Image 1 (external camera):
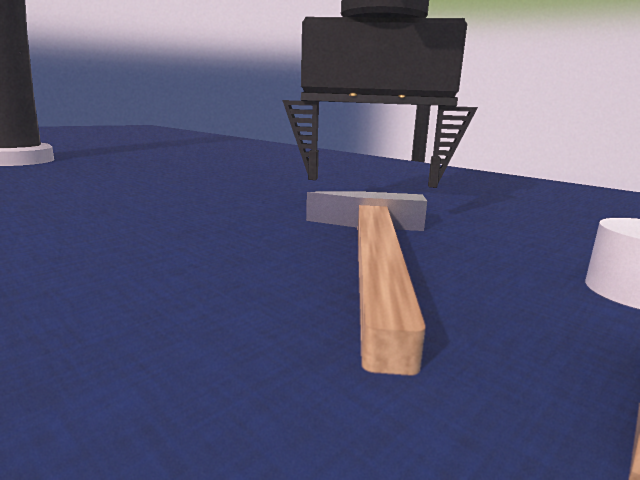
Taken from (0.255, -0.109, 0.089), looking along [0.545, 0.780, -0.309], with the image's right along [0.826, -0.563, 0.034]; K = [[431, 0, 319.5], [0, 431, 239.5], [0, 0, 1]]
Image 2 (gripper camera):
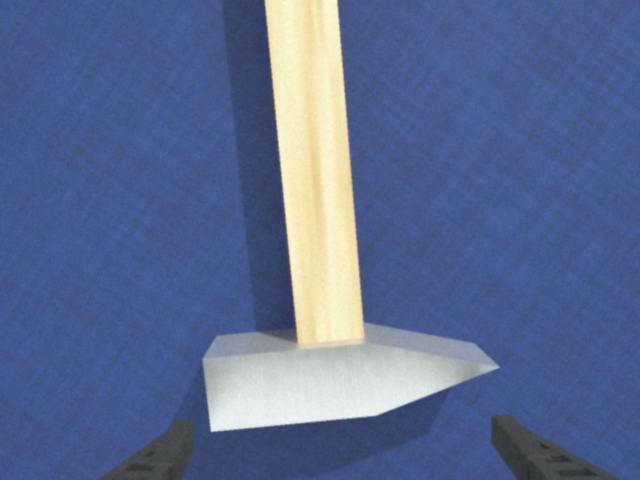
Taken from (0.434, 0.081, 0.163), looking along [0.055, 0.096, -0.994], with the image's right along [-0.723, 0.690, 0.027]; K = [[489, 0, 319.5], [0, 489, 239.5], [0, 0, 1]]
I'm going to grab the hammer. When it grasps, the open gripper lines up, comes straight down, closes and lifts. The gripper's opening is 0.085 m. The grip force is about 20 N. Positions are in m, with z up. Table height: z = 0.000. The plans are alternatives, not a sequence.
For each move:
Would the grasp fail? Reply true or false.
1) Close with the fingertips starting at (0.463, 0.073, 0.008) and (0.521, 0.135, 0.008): false
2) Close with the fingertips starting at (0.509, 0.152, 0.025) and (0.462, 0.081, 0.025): true
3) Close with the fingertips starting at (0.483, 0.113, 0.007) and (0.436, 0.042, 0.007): true
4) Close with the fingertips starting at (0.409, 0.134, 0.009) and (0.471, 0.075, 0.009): false
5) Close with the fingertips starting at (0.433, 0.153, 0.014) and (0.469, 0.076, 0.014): true
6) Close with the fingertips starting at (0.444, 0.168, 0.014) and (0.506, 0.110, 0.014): true
